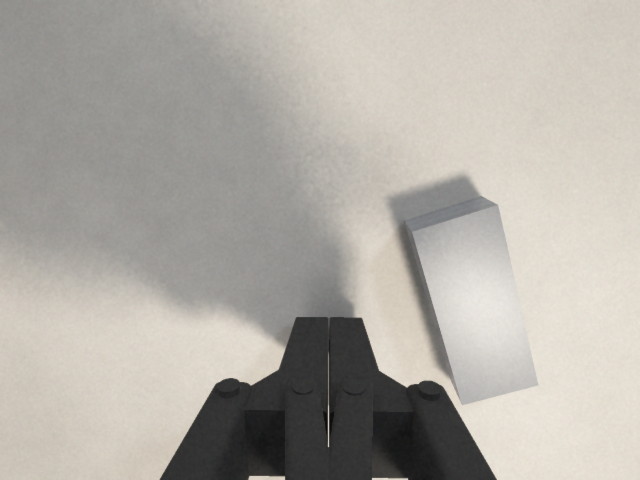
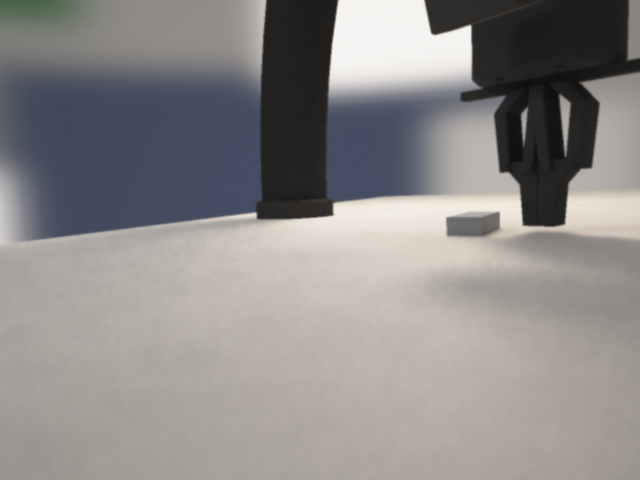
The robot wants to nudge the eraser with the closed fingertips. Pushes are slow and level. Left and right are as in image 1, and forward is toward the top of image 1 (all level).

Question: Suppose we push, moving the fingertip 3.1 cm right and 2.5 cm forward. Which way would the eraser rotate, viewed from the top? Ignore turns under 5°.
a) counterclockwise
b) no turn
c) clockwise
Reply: c
